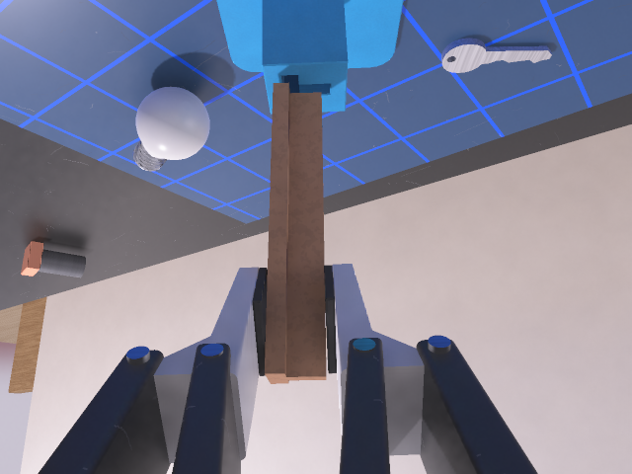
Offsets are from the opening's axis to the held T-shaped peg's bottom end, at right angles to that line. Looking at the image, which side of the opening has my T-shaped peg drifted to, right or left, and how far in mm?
Left, 3 mm
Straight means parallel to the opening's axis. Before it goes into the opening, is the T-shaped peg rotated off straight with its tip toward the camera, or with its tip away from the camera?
It's rotated with its tip away from the camera.
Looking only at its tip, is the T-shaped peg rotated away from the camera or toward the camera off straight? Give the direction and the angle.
Away from the camera, 3°
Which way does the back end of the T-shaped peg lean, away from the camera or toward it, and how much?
Toward the camera, 3 degrees.
